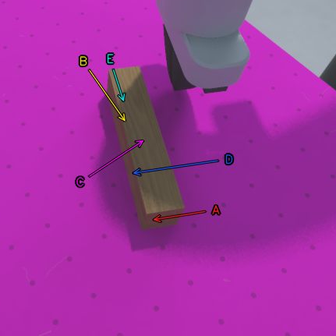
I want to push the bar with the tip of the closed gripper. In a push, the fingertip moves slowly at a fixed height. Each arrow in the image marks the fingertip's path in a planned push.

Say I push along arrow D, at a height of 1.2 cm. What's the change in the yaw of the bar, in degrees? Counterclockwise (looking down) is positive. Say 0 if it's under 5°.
-29
